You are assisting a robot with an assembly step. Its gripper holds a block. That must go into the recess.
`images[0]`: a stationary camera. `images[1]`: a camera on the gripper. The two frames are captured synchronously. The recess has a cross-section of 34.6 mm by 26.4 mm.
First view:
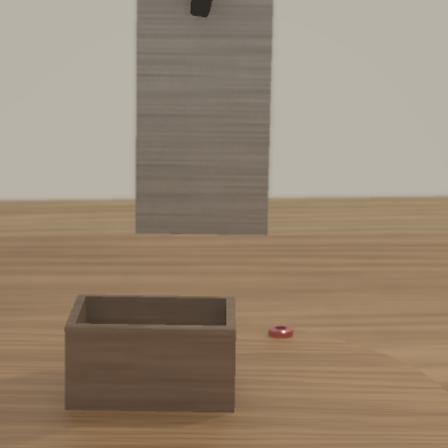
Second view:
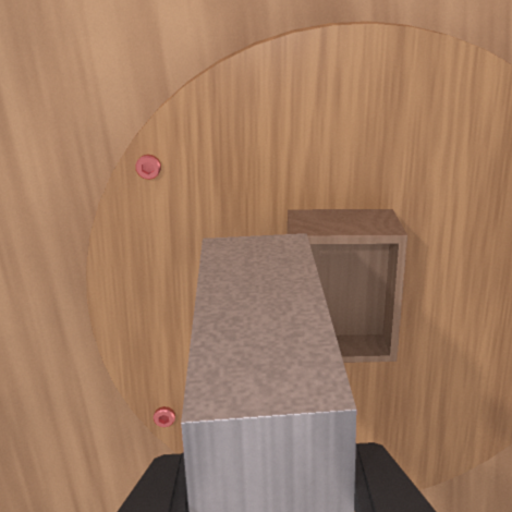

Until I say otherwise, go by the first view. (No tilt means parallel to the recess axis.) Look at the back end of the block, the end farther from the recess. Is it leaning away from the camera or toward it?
Toward it

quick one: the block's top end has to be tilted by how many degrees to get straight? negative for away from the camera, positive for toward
-2°

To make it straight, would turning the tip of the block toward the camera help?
Yes

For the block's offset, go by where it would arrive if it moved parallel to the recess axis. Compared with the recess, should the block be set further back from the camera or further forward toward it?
Further forward

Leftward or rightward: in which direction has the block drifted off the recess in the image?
Rightward

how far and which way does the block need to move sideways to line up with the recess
11.4 mm left
